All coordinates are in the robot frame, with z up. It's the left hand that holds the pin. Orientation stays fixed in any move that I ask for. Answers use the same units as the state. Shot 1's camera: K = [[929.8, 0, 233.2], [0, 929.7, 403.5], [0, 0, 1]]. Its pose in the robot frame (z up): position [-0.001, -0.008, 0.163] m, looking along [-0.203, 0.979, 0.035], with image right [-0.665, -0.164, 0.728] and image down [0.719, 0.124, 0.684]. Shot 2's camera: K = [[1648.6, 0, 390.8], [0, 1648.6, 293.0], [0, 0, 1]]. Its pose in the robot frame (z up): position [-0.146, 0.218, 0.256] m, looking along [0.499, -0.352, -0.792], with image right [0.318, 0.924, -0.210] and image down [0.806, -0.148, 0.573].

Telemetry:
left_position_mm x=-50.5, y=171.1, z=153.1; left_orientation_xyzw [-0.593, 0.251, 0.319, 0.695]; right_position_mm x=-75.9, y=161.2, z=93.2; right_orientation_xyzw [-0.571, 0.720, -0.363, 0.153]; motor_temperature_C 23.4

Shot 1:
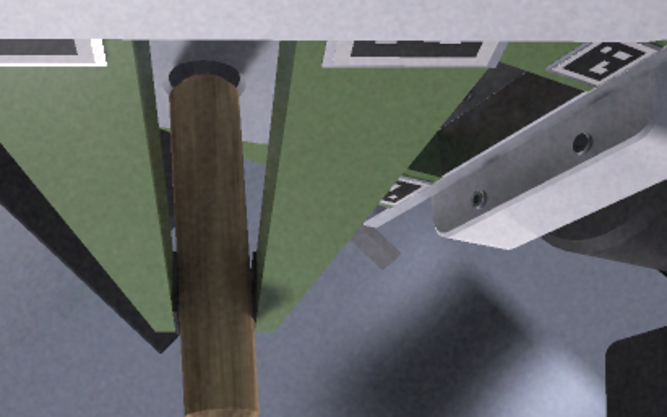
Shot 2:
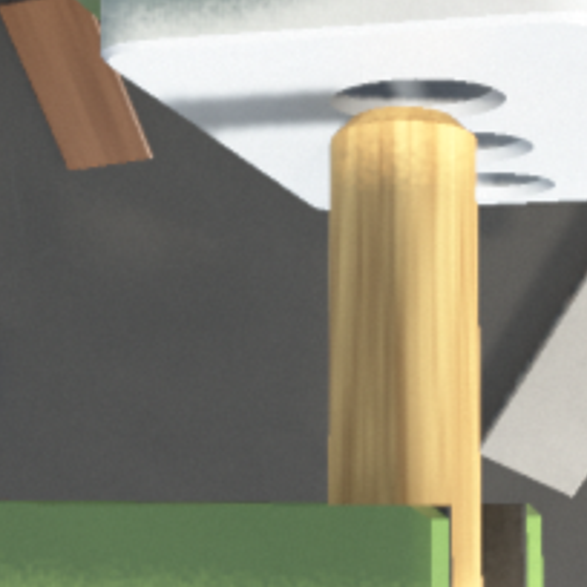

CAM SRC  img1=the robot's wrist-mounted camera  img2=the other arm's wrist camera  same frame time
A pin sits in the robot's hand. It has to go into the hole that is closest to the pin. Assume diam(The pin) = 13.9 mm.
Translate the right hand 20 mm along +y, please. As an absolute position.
x=-75.9, y=181.2, z=93.2
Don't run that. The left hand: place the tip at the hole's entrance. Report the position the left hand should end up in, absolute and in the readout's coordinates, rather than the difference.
x=-51.9, y=172.9, z=152.3
